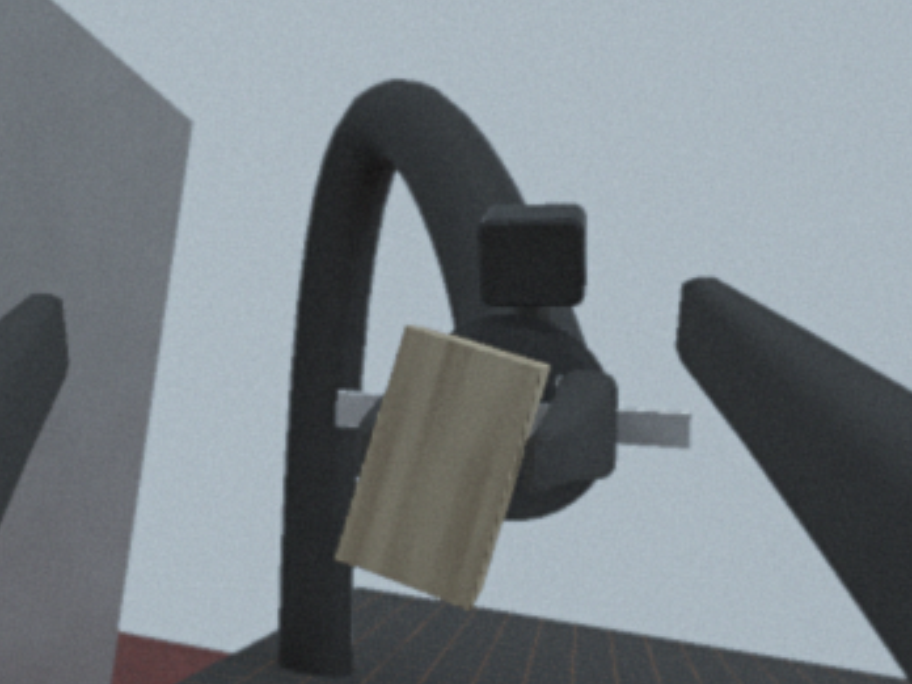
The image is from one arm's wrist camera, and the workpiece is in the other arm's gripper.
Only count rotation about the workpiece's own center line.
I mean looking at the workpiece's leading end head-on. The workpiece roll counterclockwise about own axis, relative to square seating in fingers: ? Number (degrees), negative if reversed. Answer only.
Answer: -14.8

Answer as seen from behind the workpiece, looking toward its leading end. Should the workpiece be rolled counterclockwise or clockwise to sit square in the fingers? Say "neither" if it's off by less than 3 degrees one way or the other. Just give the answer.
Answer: clockwise
